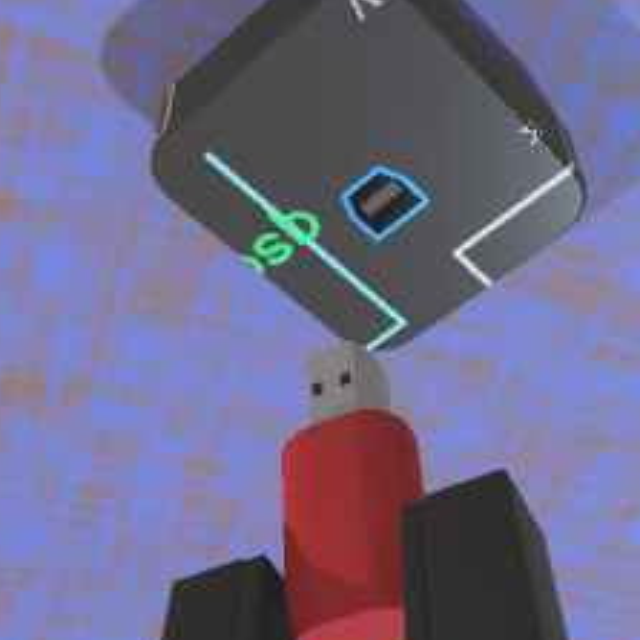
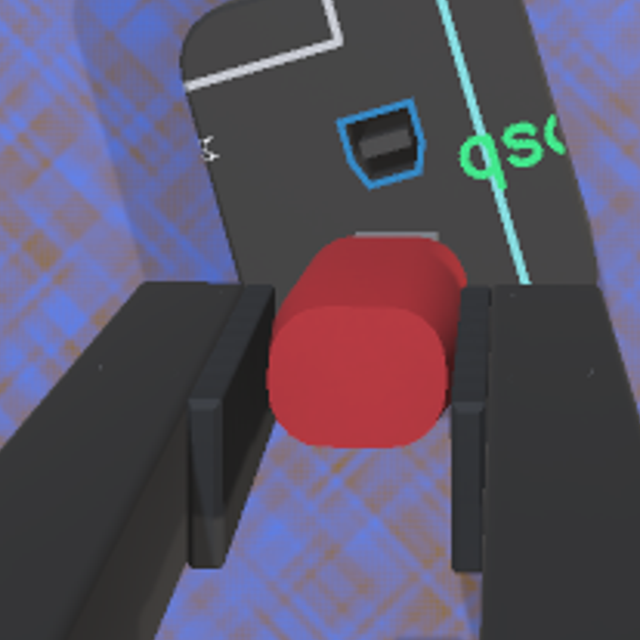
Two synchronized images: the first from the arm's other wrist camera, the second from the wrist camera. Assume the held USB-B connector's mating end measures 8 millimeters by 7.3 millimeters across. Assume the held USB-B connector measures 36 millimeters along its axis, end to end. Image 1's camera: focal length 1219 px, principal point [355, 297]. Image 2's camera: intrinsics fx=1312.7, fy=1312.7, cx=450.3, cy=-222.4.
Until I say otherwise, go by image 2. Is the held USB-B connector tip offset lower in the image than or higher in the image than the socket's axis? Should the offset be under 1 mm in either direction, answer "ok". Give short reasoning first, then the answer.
Tip at [397, 269], socket at [384, 145]
Gap along the axis ≈ 35.8 mm
Pushed straight in, it lands at [425, 174]
Its miss has a component of 28.8 px down in the image
Scale that way ≈ 7.98 px/mm
Offset = 28.8 / 7.98 = 3.6 mm
=> lower
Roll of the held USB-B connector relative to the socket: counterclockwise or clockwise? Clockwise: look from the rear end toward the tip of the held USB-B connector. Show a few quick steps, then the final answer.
Across its tip, its midline runs from [356, 269] to [437, 269]
Matched to the socket, that would run from [358, 280] to [435, 257]
So it's rolled about 16° clockwise
=> clockwise
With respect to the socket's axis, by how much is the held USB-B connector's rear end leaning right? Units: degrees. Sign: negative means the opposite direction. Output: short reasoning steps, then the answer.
Tip at [397, 269]
30 mm back along its center line: [365, 354]
If it were straight, that would be at [358, 400]
The difference has a component of 6.5 px right
At about 12.98 px/mm, that's 6.5 / 12.98 = 0.5 mm
Its rear end leans asin(0.5 / 30) = 1° that way, so its tip points left
=> +1
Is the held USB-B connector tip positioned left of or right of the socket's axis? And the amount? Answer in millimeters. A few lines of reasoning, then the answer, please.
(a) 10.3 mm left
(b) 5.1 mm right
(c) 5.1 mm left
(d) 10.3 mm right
Tip at [397, 269], socket at [384, 145]
Gap along the axis ≈ 35.8 mm
Pushed straight in, it lands at [425, 174]
Its miss has a component of 40.4 px right
Scale that way ≈ 7.87 px/mm
Offset = 40.4 / 7.87 = 5.1 mm
=> b
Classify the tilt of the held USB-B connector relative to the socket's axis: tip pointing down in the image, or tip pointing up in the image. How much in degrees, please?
6 deg down
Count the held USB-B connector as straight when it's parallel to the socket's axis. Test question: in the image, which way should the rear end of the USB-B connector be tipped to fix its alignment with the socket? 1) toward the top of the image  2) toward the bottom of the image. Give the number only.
2
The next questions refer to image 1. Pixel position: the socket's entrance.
[381, 201]
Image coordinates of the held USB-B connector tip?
[343, 365]
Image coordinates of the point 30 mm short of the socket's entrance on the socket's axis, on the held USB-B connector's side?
[393, 339]
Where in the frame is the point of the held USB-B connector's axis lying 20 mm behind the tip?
[353, 506]
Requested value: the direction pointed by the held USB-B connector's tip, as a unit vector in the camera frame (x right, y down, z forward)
[-0.06, -0.70, 0.71]
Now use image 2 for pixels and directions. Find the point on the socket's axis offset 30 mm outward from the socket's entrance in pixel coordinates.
[353, 214]
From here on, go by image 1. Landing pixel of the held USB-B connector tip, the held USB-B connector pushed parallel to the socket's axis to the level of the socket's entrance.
[337, 196]
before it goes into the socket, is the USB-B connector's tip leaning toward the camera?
yes
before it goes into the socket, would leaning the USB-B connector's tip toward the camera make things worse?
yes
